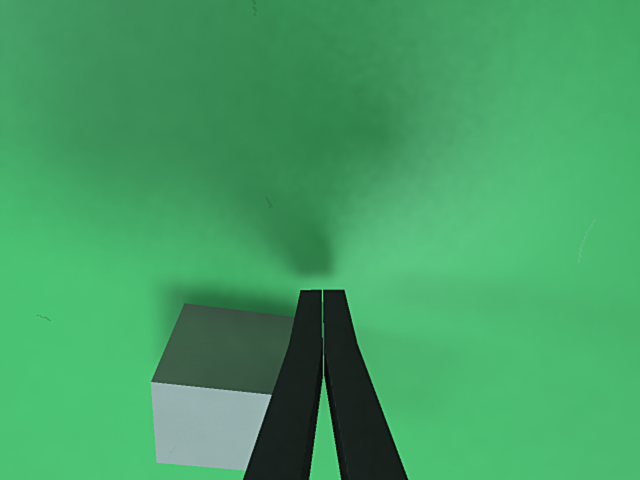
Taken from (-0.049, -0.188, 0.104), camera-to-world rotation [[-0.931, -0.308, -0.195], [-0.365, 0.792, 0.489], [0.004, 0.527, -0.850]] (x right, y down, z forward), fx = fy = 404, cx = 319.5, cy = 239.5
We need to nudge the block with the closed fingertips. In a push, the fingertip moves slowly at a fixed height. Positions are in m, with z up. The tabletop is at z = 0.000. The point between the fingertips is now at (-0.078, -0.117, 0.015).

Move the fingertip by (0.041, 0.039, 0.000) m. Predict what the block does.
It slides, and turns counterclockwise by about 25° (seen from above).
